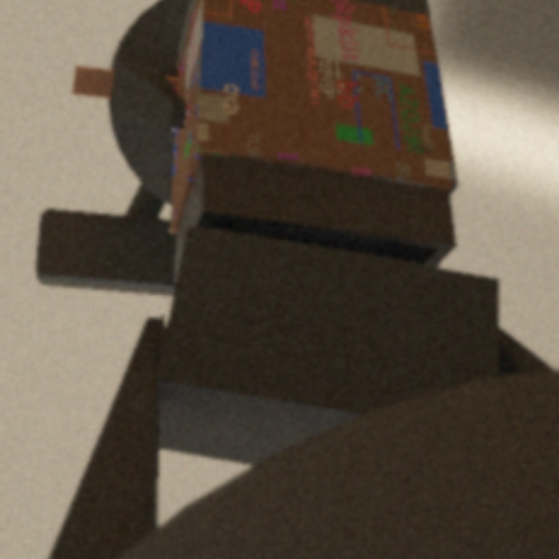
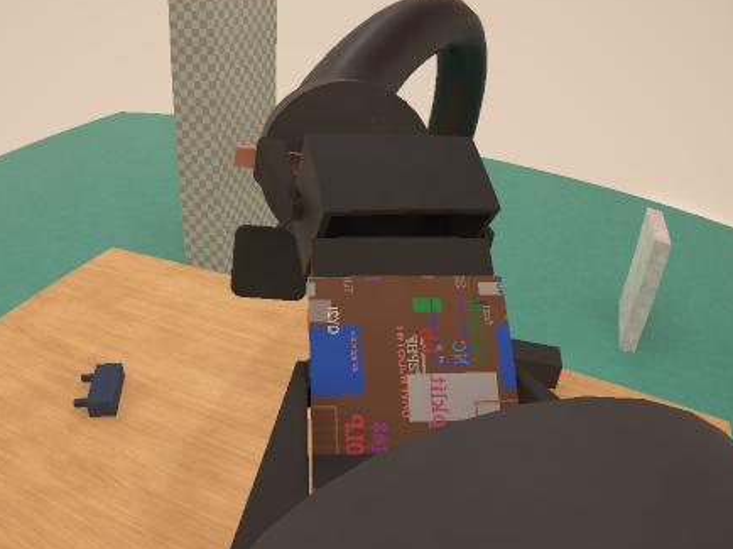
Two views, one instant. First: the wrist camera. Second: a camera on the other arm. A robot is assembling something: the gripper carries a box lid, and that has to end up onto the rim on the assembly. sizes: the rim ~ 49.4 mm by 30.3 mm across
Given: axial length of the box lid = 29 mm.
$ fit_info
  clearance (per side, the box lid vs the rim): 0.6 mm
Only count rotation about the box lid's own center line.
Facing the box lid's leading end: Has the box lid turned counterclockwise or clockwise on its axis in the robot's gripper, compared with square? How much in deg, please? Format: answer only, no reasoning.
counterclockwise, 0.5°
